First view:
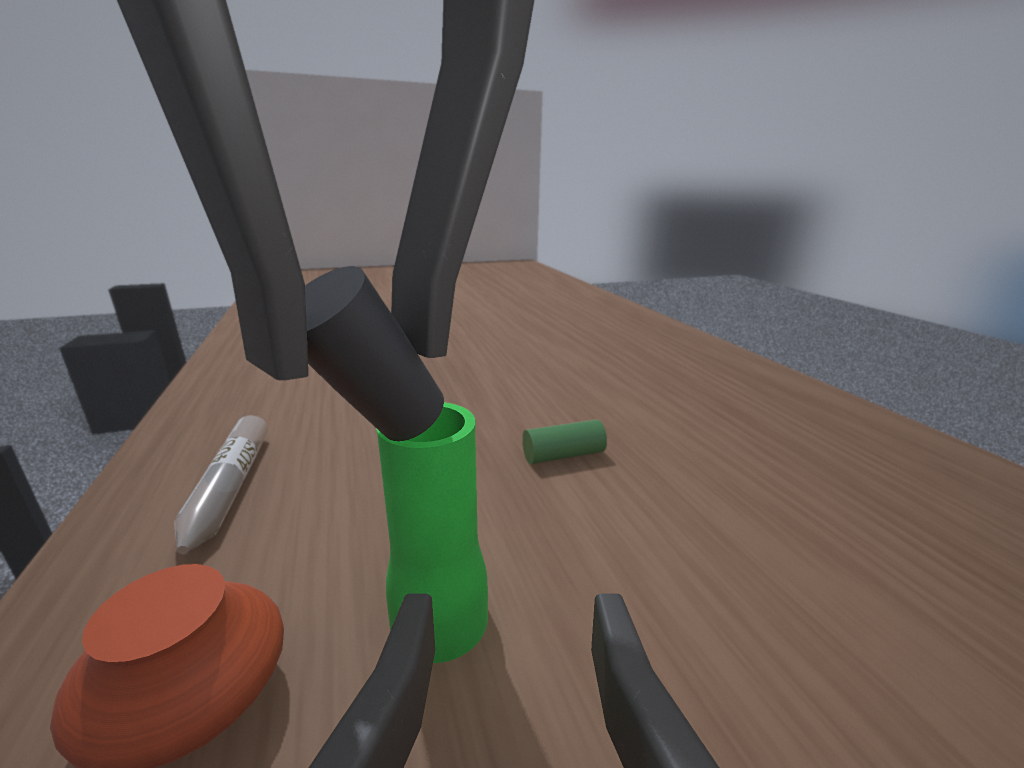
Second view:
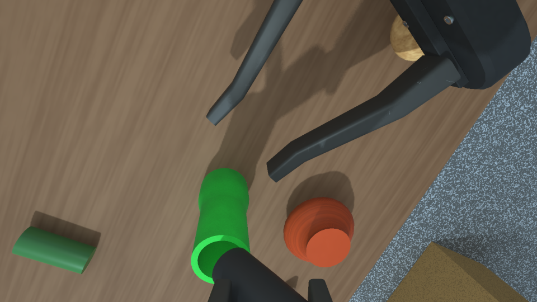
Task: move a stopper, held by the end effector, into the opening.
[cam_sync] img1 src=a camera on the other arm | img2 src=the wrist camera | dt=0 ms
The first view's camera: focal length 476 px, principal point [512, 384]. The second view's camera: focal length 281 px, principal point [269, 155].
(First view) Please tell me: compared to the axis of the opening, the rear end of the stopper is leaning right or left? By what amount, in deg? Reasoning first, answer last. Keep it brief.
Tip at [412, 411]
30 mm back along its center line: [354, 342]
If it were straight, that would be at [404, 316]
The difference has a component of 50.2 px left
At about 3.8 px/mm, that's 50.2 / 3.8 = 13.2 mm
Its rear end leans asin(13.2 / 30) = 26° that way, so its tip points right
Answer: left, 26°
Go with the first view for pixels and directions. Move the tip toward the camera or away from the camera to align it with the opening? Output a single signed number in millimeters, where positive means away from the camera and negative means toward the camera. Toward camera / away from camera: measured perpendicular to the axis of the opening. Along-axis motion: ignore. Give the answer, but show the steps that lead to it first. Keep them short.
The first view: tip at [412, 411], opening at [426, 422]
The second view: tip at [231, 266], opening at [221, 260]
Let g be the gap along the axis, d the offset away from the first view's camera, and s the offset to the right in the first view
s ≈ -4.1 mm
In the first view it looks 3.6 mm out along the axis: 0.89 g + 0.46 d + 0.01 s = 3.6
In the second view it looks 5.1 mm across the axis (right is positive): -0.49 d - 0.87 s = 5.1
Solving: g = 5.7 mm, d = -3.1 mm
Answer: 3.1
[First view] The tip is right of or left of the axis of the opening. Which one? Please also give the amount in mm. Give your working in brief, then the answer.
Tip at [412, 411], opening at [426, 422]
Gap along the axis ≈ 5.7 mm
Pushed straight in, it lands at [413, 428]
Its miss has a component of 13.5 px left
Scale that way ≈ 3.25 px/mm
Offset = 13.5 / 3.25 = 4.2 mm
Answer: left, 4.2 mm
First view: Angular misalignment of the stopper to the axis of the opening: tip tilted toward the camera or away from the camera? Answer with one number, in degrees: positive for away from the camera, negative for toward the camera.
18
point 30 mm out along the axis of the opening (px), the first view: [420, 331]
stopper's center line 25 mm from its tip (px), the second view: [261, 299]
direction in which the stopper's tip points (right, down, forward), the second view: [-0.62, -0.28, 0.73]
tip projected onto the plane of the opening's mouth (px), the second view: [231, 259]
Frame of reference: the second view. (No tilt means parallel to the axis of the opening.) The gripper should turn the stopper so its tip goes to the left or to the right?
So the tip goes to the right.
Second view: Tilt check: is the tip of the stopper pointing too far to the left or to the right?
left
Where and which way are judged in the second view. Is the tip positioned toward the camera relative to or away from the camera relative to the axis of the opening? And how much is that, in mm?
toward, 0.5 mm
